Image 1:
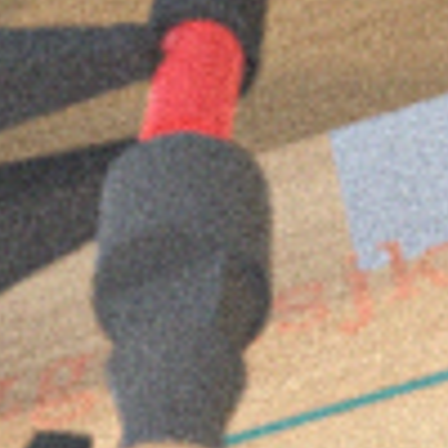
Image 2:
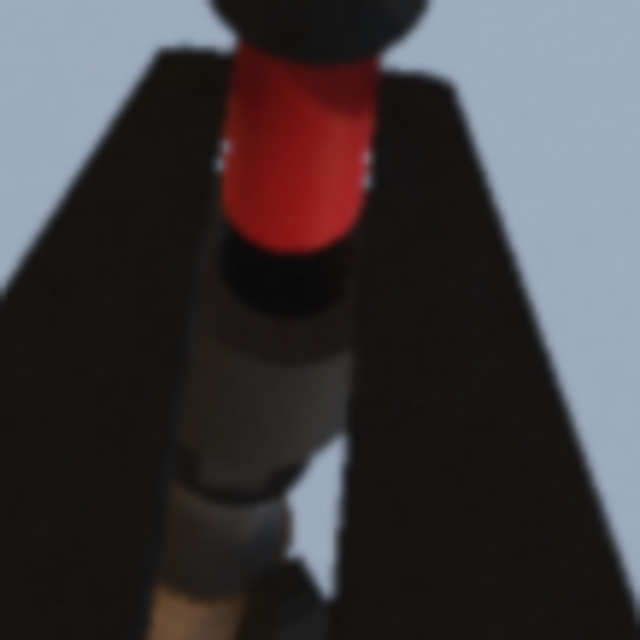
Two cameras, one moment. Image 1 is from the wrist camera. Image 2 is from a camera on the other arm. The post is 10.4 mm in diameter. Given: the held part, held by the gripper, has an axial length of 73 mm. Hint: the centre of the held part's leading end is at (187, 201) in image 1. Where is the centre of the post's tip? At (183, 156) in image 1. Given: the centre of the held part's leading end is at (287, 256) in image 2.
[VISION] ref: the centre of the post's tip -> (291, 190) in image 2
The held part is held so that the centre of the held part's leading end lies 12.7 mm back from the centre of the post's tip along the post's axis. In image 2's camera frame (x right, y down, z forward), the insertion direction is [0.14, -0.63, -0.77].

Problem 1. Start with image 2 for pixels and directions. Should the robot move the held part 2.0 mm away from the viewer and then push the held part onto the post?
No. That move goes the wrong way. Tilt the held part's rear end 5 degrees to the right, pivoting on its leading end. Move the held part 2.0 mm toward the viewer. Then slide it straight on.
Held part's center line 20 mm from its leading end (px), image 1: (181, 307)
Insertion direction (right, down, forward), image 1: [0.03, -0.54, 0.84]
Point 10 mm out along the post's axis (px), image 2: (283, 259)
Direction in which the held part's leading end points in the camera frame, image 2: [0.22, -0.60, -0.77]
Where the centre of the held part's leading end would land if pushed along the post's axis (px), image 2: (298, 169)
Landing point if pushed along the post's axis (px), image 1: (196, 148)
